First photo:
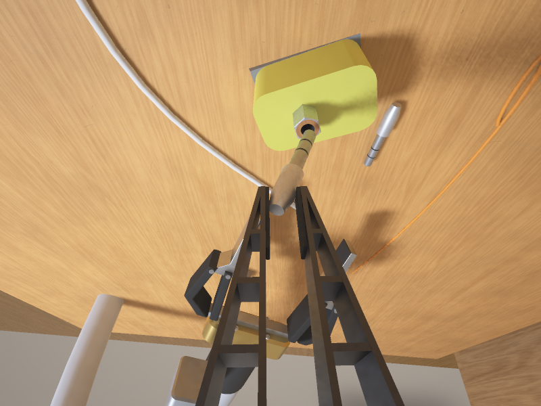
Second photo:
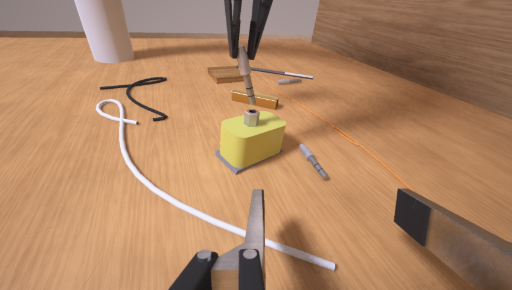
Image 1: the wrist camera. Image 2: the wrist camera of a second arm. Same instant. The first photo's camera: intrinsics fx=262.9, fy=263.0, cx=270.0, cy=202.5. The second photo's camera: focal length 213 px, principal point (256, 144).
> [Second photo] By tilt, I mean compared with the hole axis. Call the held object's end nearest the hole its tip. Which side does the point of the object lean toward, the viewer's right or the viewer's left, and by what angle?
The viewer's right, 18.2°
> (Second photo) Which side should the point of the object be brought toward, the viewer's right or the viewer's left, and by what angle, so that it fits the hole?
The viewer's left, 18.2°
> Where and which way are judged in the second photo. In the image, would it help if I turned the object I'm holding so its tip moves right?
No
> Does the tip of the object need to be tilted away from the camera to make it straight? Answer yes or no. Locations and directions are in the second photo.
no
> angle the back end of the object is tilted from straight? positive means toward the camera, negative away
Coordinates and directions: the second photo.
+7.0°
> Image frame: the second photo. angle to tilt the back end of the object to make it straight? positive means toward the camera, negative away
-7.0°
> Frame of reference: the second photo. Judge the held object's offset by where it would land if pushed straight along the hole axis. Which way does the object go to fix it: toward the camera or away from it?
Toward the camera, 2.0 mm.
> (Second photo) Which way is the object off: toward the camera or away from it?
Away from the camera, 2.0 mm.
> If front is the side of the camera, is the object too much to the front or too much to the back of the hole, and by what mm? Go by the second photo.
Too much to the back, 2.0 mm.
